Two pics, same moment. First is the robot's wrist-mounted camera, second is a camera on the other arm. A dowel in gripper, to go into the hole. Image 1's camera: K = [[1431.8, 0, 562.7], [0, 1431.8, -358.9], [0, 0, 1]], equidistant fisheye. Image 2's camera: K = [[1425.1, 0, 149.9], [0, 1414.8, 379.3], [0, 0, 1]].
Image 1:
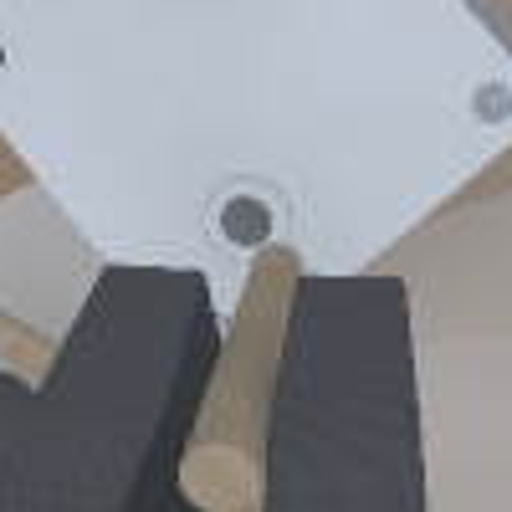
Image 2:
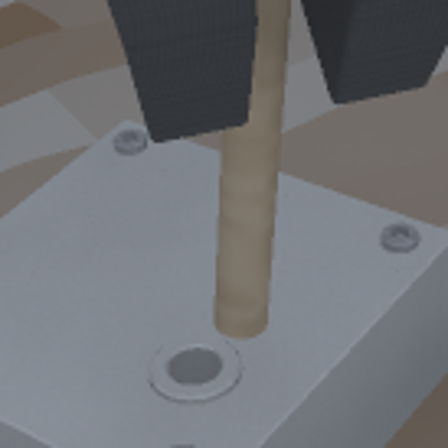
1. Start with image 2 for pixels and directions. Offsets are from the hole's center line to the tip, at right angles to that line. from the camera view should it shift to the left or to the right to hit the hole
to the left
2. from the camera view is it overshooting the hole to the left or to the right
to the right
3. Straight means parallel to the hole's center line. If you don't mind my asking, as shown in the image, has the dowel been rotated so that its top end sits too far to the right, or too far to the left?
Its top end sits 7° too far to the right.
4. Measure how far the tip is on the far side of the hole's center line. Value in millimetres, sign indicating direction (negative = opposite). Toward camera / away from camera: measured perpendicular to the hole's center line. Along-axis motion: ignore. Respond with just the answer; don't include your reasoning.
-3
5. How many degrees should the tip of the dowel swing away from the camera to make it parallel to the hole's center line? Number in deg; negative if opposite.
1
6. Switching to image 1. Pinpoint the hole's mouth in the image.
[245, 222]
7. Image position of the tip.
[277, 267]
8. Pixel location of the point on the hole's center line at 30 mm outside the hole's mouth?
[185, 284]
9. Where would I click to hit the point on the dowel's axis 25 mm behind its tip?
[260, 329]
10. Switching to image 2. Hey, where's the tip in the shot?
[240, 321]
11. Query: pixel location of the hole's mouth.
[194, 364]
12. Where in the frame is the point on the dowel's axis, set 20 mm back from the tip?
[248, 179]
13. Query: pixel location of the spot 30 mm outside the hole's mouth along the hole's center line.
[167, 163]
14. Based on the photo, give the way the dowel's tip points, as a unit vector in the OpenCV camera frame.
[0.00, 0.73, 0.68]
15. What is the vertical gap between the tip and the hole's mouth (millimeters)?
8
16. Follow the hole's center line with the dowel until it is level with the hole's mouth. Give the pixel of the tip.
[245, 373]
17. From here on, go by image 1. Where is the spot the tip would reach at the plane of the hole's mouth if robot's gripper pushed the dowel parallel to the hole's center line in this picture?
[290, 251]
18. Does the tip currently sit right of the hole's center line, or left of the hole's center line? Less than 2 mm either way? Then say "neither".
Right
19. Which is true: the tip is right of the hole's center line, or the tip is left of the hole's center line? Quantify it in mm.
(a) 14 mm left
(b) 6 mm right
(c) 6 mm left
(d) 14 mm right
b
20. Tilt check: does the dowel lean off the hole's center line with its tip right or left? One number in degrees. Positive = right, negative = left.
-7
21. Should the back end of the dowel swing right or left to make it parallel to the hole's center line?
Left
